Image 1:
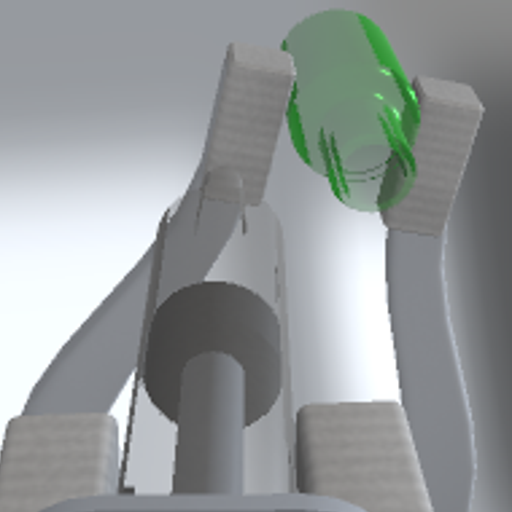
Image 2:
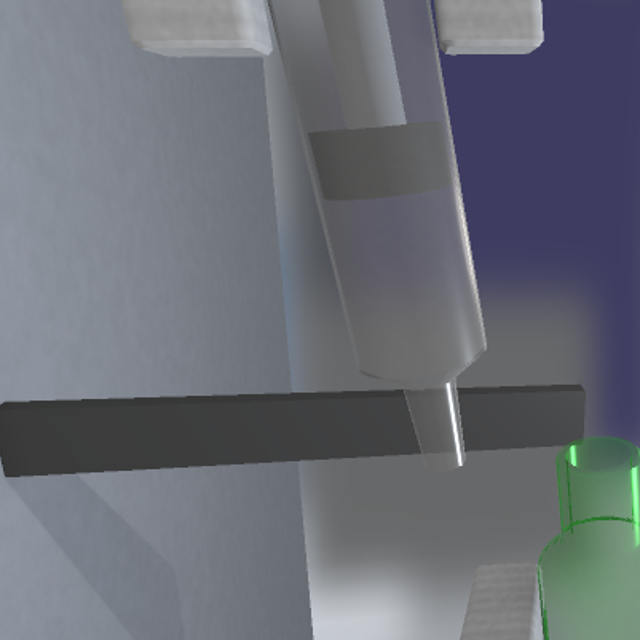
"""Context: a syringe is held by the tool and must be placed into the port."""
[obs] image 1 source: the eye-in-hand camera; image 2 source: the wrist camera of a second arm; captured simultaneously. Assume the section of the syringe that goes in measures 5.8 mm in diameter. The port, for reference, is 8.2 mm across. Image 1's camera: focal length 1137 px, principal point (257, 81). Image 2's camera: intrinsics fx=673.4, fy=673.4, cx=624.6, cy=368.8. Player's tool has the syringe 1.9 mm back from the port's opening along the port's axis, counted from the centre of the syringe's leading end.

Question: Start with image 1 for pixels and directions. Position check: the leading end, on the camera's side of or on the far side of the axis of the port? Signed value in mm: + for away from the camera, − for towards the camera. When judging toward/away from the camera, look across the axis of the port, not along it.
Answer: -3.9
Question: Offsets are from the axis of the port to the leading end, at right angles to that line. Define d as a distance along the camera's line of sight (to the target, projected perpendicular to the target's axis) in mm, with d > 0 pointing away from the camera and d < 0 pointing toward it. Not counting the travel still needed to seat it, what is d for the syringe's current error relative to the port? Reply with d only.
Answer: -3.9
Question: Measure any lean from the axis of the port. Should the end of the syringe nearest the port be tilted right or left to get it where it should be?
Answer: left
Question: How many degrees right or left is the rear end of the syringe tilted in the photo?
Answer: 3° left.
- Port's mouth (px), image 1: (373, 175)
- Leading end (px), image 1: (222, 183)
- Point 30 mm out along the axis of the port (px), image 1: (420, 310)
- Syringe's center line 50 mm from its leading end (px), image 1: (208, 477)
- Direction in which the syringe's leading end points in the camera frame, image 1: [-0.01, -0.38, 0.92]
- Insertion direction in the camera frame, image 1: [-0.06, -0.36, 0.93]
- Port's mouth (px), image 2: (598, 453)
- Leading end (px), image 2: (445, 462)
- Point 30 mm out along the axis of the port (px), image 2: (586, 208)
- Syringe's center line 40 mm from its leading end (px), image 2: (370, 96)
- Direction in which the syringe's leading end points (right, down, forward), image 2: [0.08, 0.92, 0.38]
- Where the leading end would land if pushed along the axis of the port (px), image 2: (447, 476)
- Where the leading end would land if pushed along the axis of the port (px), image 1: (222, 176)
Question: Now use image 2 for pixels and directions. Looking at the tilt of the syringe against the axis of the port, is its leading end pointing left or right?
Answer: Right
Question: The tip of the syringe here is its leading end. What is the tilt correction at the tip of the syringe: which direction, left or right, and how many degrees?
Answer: Left, 3°
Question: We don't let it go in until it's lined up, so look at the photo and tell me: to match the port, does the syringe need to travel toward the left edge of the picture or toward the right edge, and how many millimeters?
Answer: Toward the right edge, 18.3 mm
